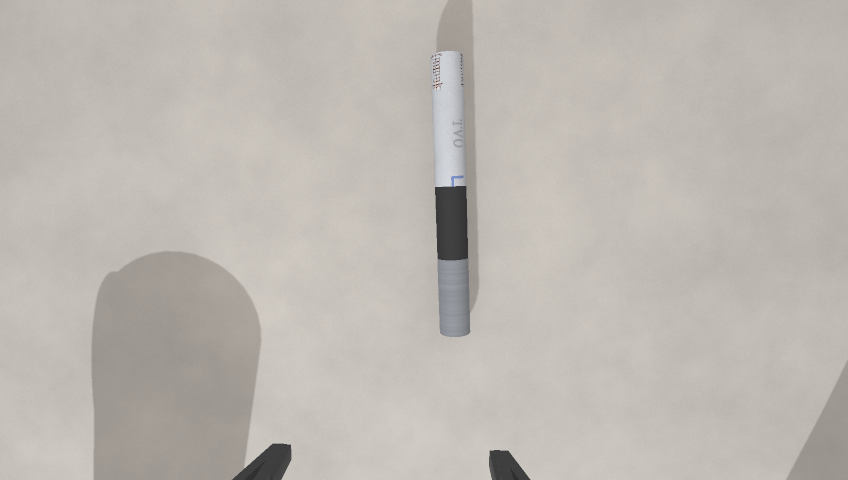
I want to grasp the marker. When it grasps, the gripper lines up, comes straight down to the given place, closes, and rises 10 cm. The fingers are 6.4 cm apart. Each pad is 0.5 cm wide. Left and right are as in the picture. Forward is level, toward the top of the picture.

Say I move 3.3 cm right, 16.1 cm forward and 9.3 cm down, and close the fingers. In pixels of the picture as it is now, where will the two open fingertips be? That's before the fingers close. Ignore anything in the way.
(406, 32) and (536, 35)

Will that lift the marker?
No.
